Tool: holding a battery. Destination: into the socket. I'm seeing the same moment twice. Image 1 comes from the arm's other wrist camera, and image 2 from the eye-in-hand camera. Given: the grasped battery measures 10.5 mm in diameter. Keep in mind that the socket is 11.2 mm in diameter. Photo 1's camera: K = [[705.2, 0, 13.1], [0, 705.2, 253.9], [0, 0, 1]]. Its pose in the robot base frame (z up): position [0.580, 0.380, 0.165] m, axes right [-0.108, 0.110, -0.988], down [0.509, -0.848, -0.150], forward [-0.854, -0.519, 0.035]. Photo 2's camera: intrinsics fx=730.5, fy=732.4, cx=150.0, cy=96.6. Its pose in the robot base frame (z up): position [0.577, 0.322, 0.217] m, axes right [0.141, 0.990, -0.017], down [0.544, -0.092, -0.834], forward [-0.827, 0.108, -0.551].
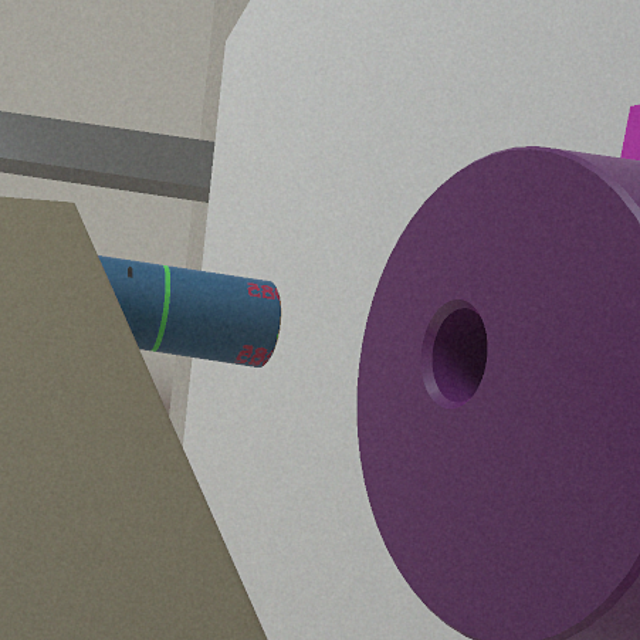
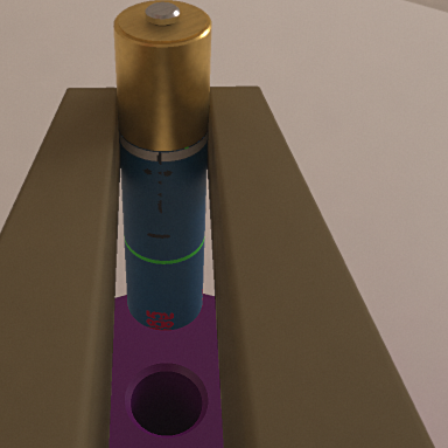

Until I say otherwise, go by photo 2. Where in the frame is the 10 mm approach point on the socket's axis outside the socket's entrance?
(166, 357)
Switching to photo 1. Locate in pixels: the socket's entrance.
(451, 353)
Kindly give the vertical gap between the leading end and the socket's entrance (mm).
21.9 mm
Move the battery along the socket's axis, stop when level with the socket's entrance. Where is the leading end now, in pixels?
(450, 352)
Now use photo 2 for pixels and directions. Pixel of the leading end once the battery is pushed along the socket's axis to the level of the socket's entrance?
(165, 397)
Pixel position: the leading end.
(164, 301)
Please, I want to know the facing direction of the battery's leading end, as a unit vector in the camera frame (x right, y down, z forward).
[0.02, 0.83, 0.55]
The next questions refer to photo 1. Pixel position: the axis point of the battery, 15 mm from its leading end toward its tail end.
(142, 305)
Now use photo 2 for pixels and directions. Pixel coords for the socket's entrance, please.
(166, 398)
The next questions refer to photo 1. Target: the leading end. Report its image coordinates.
(266, 324)
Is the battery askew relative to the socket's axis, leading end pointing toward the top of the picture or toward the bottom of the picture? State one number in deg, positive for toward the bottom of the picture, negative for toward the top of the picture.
0
